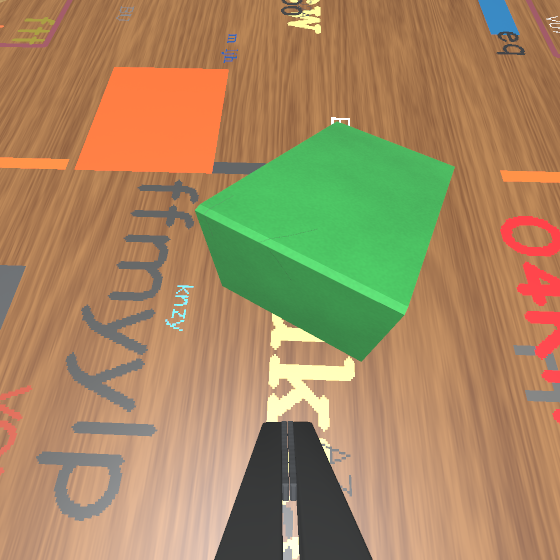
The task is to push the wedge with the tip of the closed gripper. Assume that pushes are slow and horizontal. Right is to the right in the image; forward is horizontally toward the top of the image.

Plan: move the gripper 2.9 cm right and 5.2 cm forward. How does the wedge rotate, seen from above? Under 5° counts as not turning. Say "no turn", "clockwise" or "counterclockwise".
counterclockwise

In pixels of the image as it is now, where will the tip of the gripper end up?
(378, 249)

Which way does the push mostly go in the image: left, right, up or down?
up

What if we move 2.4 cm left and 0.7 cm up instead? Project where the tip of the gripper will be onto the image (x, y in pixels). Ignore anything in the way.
(183, 425)
